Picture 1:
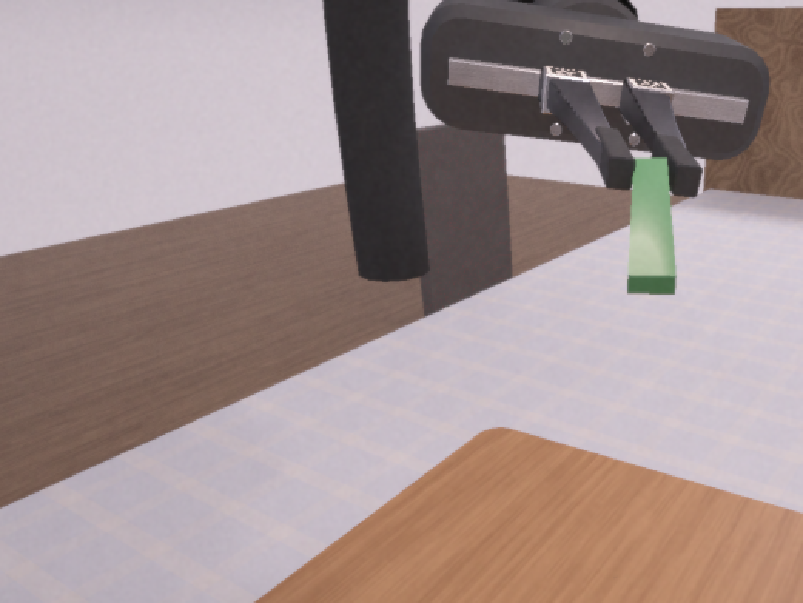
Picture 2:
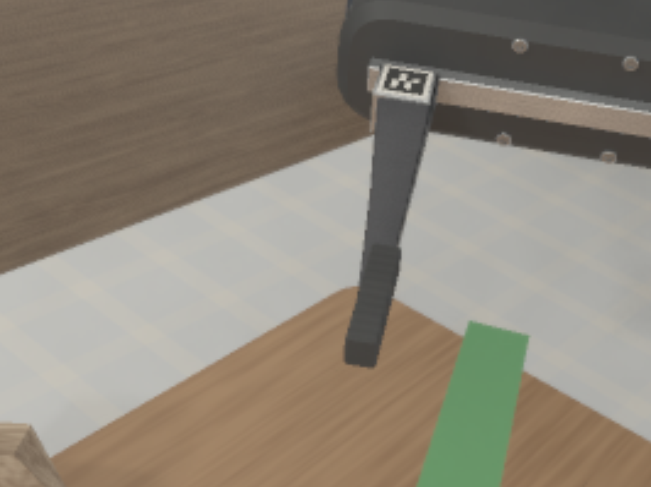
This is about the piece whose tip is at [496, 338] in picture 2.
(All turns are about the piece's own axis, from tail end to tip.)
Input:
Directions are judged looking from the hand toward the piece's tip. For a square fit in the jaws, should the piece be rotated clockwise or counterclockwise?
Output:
Counterclockwise

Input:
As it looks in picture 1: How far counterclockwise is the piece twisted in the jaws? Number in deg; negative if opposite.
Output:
9

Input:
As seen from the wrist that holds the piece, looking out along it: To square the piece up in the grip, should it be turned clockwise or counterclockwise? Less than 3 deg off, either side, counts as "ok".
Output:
Counterclockwise
